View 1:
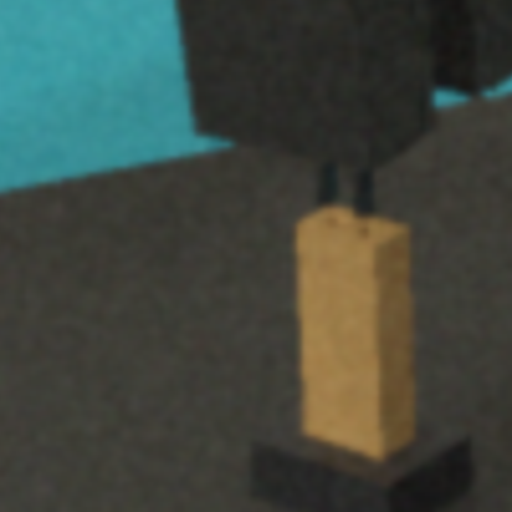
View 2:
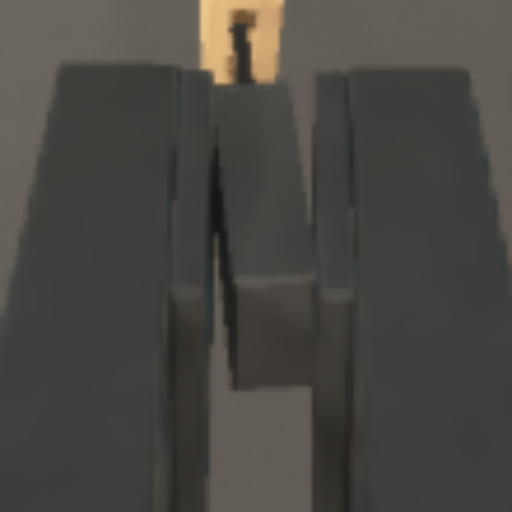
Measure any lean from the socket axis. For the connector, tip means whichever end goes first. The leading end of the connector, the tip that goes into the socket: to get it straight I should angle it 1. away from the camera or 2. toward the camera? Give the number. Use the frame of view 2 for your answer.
1
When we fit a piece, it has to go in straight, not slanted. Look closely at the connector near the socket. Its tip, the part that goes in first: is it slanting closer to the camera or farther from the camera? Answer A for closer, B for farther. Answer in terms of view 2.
A
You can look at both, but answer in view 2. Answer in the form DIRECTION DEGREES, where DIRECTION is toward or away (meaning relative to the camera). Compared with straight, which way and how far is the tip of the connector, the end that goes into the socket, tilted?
toward 2
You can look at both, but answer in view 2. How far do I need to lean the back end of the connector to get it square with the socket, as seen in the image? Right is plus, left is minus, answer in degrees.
-3°
